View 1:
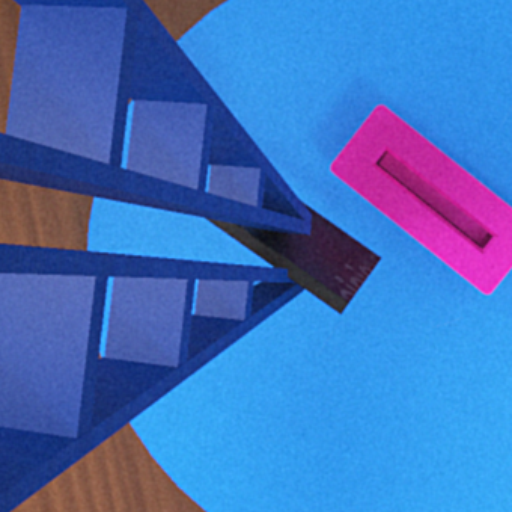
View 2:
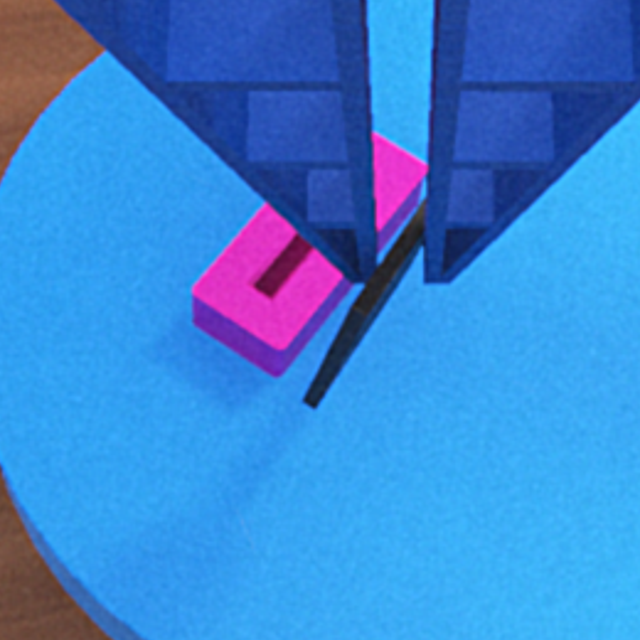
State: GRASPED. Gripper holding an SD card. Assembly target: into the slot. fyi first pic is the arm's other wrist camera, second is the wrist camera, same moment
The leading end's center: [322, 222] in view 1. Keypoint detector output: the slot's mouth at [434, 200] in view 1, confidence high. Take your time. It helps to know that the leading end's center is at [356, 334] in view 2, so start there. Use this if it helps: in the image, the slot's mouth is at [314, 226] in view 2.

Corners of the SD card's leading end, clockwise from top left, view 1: [270, 178], [382, 257], [375, 267], [263, 188]
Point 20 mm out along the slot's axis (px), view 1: [435, 204]
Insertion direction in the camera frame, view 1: [0.02, -0.07, 1.00]
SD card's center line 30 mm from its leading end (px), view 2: [410, 236]
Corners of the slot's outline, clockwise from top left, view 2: [354, 161], [372, 172], [271, 295], [252, 283]
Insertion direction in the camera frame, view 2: [-0.14, 0.47, 0.87]
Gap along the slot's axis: 5.2 mm
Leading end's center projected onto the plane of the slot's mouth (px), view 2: [352, 352]
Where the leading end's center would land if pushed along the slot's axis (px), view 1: [326, 221]

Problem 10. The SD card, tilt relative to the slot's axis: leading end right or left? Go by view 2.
Left

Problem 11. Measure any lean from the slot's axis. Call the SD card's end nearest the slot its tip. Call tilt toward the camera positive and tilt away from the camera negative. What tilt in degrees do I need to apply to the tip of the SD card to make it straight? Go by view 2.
+4°

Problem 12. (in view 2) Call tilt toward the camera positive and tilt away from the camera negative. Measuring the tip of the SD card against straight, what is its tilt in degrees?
-4°

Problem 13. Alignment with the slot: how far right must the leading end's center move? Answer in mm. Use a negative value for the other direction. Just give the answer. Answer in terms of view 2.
-8.1

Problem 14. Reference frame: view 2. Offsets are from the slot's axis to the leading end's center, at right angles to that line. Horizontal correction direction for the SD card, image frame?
left

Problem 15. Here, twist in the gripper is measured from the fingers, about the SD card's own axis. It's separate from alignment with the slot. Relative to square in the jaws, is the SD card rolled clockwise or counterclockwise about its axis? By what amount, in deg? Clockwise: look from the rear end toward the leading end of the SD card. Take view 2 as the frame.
Clockwise, 30°

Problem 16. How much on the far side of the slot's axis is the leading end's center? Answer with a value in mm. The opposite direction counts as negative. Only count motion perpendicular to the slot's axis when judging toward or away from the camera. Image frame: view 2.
-18.2

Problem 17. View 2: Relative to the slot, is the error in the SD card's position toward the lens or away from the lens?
Toward the lens

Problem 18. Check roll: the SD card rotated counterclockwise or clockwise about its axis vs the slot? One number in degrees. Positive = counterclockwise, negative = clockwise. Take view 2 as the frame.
3

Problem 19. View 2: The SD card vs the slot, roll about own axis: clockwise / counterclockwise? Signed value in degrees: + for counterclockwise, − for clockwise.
3
